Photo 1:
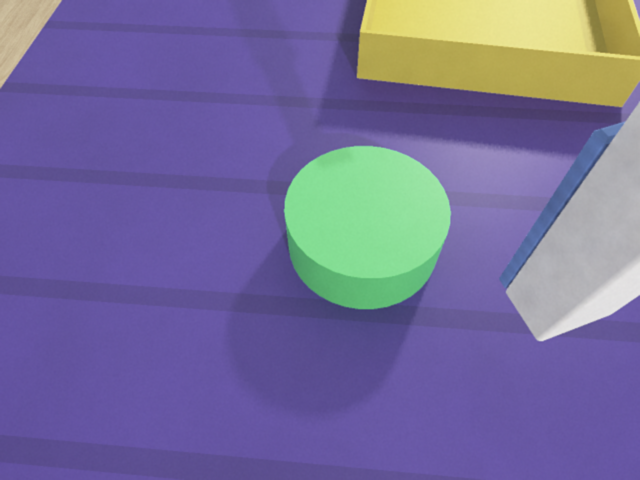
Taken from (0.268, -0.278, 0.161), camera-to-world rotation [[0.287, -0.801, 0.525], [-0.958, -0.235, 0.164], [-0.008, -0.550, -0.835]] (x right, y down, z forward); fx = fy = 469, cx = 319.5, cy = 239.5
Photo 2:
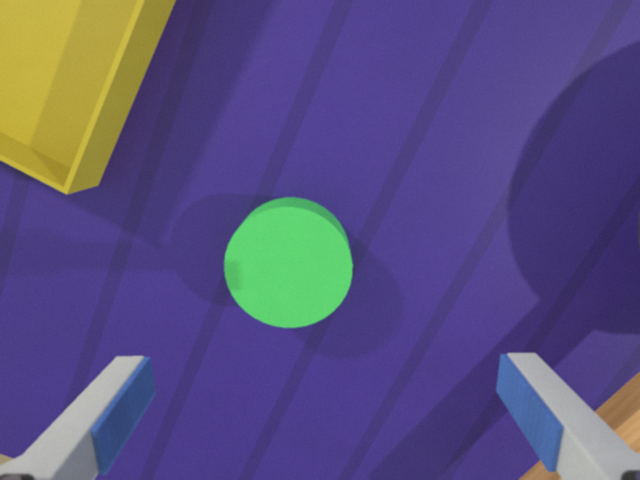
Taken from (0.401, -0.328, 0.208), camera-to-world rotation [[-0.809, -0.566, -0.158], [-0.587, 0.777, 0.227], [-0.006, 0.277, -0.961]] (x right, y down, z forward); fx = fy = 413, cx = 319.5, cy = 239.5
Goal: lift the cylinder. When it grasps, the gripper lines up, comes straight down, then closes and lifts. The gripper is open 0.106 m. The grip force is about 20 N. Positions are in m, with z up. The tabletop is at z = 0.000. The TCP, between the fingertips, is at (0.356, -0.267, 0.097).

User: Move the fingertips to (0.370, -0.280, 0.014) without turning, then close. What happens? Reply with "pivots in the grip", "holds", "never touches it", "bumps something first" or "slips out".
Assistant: holds

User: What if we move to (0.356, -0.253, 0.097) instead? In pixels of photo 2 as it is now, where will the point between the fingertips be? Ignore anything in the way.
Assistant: (297, 406)

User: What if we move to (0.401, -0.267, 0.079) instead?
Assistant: (215, 273)

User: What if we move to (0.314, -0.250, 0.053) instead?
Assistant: (379, 392)

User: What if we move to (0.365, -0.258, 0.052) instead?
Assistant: (293, 316)
